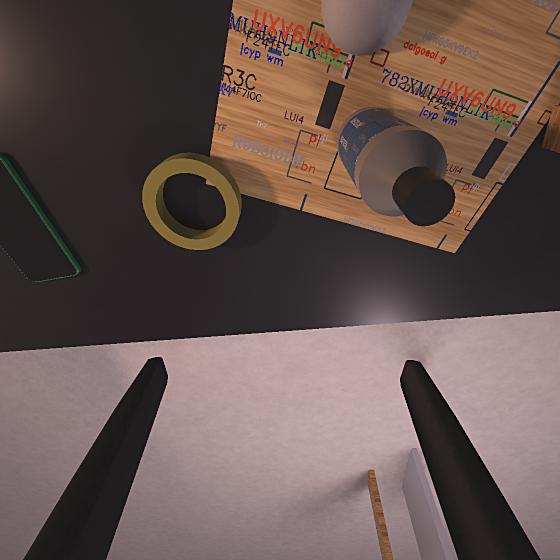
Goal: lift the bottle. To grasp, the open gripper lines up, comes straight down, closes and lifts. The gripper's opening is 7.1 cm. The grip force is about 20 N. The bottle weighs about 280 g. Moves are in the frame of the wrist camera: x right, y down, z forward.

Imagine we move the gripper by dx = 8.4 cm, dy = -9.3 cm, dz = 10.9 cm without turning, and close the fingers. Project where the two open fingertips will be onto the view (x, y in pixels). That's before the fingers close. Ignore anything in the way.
(356, 176) and (466, 177)

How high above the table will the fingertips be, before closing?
14.0 cm

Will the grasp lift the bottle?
Yes

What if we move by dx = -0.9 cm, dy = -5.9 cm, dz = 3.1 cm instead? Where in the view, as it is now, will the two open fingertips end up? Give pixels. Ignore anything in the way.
(171, 197) and (349, 197)

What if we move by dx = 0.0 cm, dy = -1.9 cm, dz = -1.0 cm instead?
(151, 307) and (417, 309)
